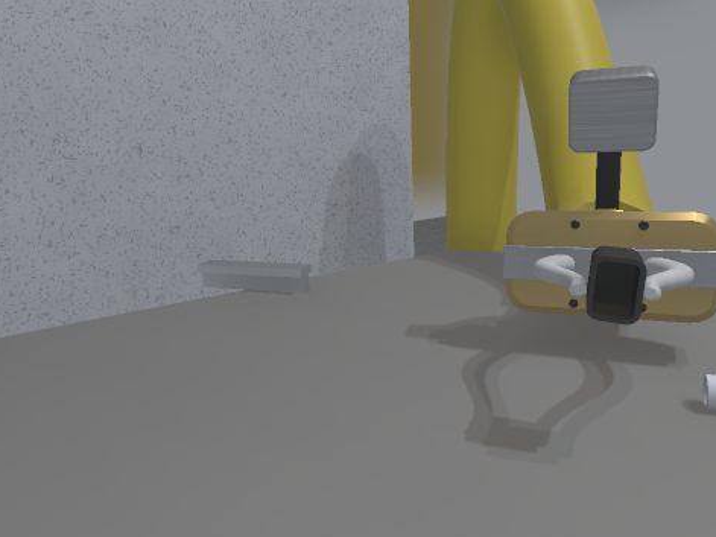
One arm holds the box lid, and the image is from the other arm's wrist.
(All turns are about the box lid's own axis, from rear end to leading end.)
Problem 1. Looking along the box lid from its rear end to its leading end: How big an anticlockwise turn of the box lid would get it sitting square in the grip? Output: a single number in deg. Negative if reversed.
-6
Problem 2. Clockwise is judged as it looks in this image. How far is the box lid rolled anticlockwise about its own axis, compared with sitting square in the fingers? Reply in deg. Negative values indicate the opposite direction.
-6
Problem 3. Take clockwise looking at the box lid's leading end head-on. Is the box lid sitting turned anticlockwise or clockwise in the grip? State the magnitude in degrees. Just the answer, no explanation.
clockwise, 6°
